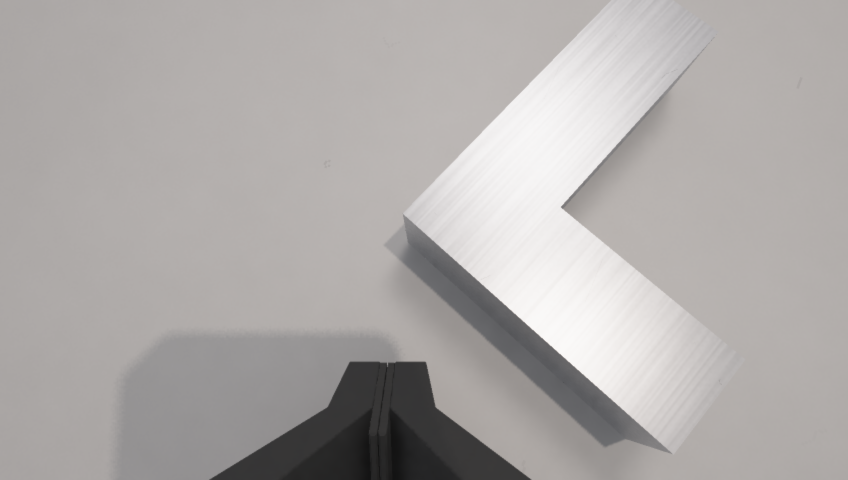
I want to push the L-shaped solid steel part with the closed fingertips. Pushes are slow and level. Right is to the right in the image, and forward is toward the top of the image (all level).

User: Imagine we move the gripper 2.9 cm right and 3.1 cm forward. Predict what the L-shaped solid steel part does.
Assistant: It slides along with almost no turn.
